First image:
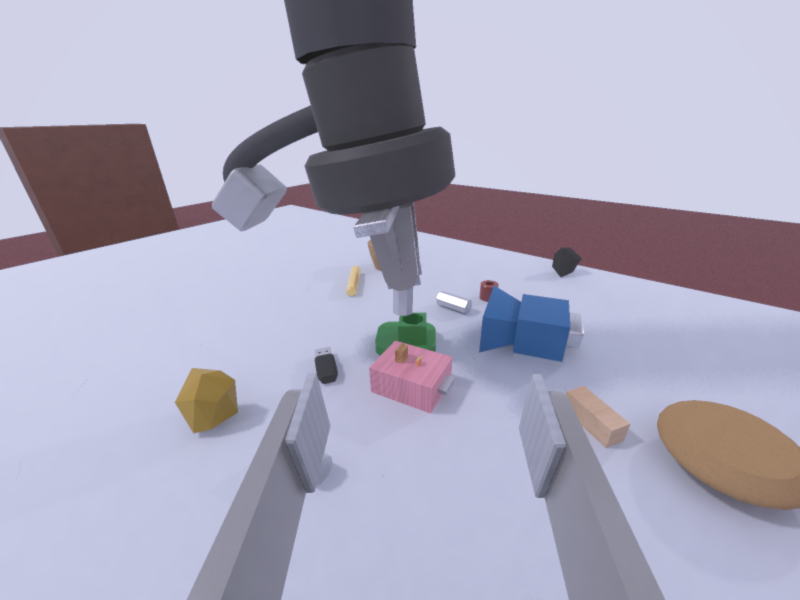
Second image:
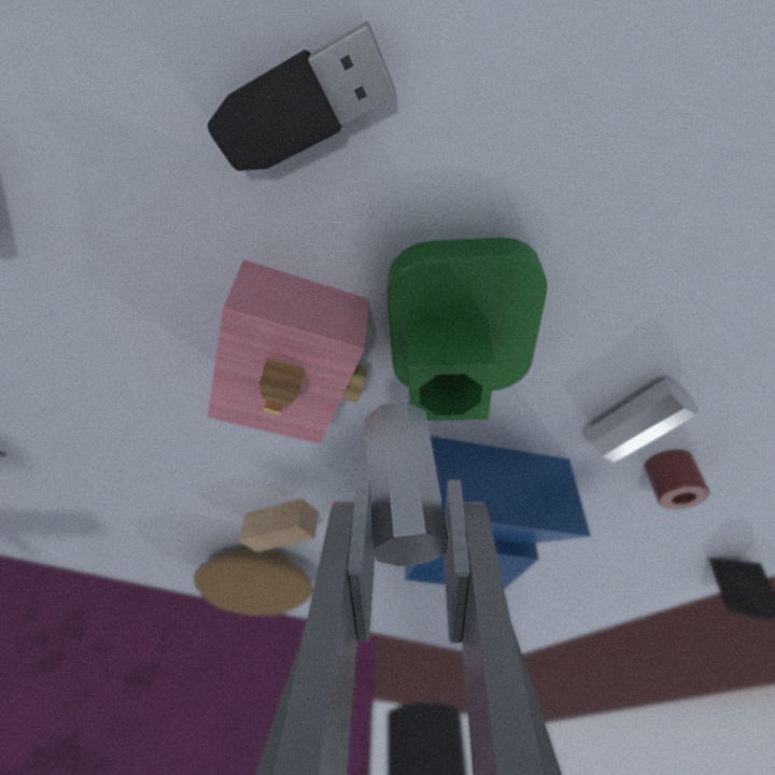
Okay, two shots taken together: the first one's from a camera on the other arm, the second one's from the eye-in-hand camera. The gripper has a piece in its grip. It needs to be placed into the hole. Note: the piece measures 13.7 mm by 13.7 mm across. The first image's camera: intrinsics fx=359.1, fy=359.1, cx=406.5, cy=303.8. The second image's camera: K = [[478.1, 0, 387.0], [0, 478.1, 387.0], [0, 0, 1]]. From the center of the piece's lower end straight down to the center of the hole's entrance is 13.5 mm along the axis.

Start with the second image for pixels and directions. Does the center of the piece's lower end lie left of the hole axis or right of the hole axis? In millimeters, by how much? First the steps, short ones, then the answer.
Tip at (395, 422), hole at (450, 395)
Gap along the axis ≈ 13.5 mm
Pushed straight in, it lands at (396, 379)
Its miss has a component of 53.1 px left
Scale that way ≈ 4.02 px/mm
Offset = 53.1 / 4.02 = 13.2 mm
Answer: 13.2 mm left

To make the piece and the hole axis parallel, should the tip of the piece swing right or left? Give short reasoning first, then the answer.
Tip at (395, 422)
20 mm back along its center line: (405, 502)
If it were straight, that would be at (394, 501)
The difference has a component of 11.5 px right
At about 5.04 px/mm, that's 11.5 / 5.04 = 2.3 mm
Its tail end leans asin(2.3 / 20) = 7° that way, so its tip points left
Answer: Right

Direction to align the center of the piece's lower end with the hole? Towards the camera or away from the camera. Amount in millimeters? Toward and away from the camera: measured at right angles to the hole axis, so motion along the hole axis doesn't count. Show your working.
The second image: tip at (395, 422), hole at (450, 395)
The first image: tip at (402, 311), hole at (412, 318)
Let g be the gap along the axis, d the offset away from the second image's camera, and s the offset to the right in the second image
s ≈ -13.2 mm
In the second image it looks 5.1 mm out along the axis: 0.75 g + 0.66 d + 0.05 s = 5.1
In the first image it looks -7.0 mm across the axis (right is positive): 1.0 d + 0.04 s = -7.0
Solving: g = 13.4 mm, d = -6.5 mm
Answer: 6.5 mm away

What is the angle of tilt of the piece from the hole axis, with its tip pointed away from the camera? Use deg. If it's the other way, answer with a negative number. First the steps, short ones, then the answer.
If it were straight, the piece would be seen about 51° from end-on
It's seen about 53° from end-on
Its tail end leans 53 - 51 = 2° away from the camera, so its tip points towards the camera
Answer: -2
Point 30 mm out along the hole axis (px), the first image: (412, 282)
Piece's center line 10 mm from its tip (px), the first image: (403, 298)
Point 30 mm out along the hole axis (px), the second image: (459, 501)
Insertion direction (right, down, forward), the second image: [0.03, -0.73, 0.68]
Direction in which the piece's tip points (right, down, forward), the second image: [-0.09, -0.75, 0.66]
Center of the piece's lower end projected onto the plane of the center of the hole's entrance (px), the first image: (403, 328)

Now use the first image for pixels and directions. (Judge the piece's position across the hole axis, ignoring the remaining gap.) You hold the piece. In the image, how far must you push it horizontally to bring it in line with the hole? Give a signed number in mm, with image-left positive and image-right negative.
-7.2 mm
